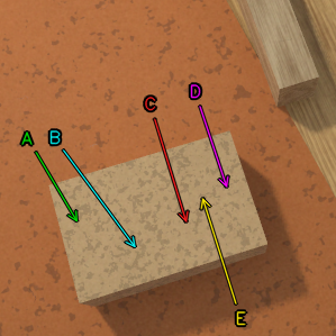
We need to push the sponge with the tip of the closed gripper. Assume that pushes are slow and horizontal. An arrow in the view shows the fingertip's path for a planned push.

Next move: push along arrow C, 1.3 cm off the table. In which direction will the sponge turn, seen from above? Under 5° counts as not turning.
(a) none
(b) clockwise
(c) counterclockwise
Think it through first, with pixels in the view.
The push goes from (154, 119) to (186, 221).
In the view, it goes mostly down.
The center of mass is at (161, 220).
The push's line passes right of the center of mass.
Pushing down, right of the center of mass, turns it clockwise.
Answer: b
